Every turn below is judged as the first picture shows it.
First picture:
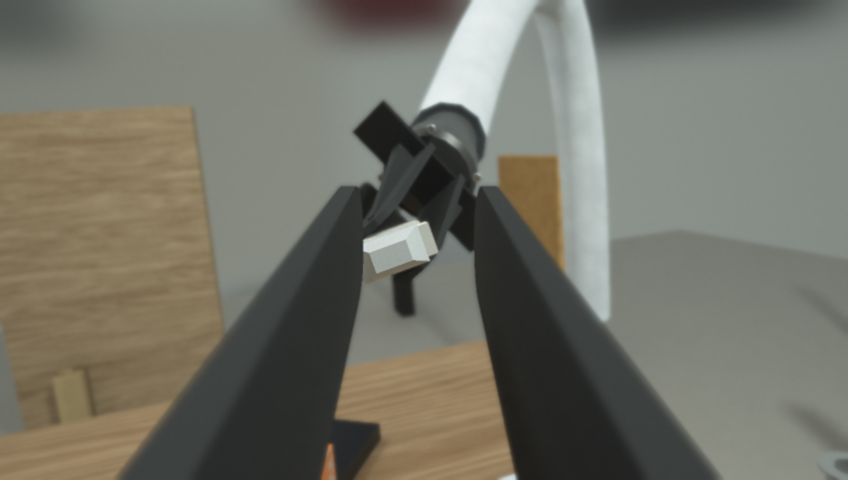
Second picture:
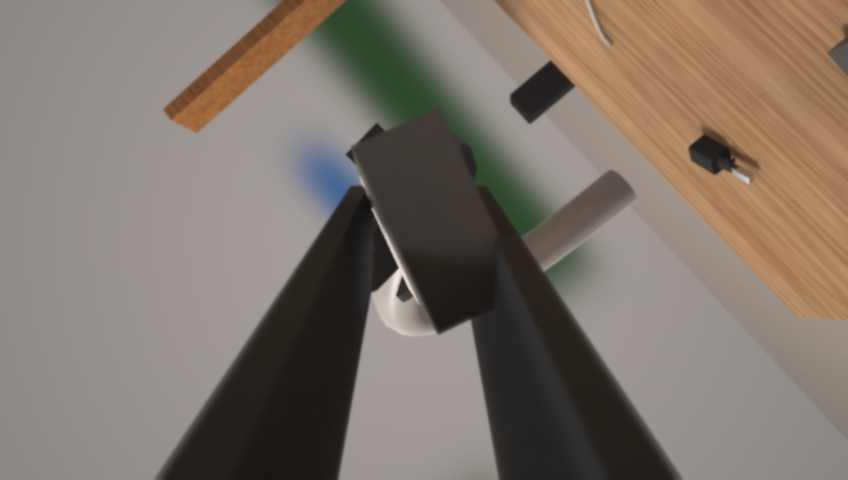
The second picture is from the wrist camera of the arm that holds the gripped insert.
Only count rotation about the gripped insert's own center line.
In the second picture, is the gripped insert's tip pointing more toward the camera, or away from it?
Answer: Away
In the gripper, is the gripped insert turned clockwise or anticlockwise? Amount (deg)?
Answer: 25° clockwise
